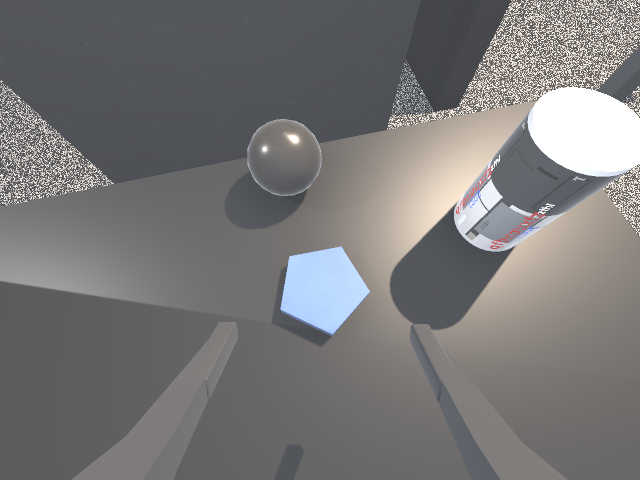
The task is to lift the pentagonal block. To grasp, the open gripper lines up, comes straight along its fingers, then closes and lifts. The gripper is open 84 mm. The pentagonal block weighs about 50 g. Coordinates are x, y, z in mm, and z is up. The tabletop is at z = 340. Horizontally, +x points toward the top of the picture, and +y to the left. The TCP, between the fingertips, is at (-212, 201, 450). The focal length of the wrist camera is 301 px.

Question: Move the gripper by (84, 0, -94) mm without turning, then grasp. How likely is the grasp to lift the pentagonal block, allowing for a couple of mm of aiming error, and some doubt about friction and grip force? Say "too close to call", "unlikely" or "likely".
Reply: unlikely

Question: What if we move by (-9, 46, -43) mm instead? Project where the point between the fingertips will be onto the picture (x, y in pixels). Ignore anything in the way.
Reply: (248, 356)

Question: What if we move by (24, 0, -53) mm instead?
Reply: (323, 305)

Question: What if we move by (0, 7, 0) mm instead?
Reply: (308, 331)
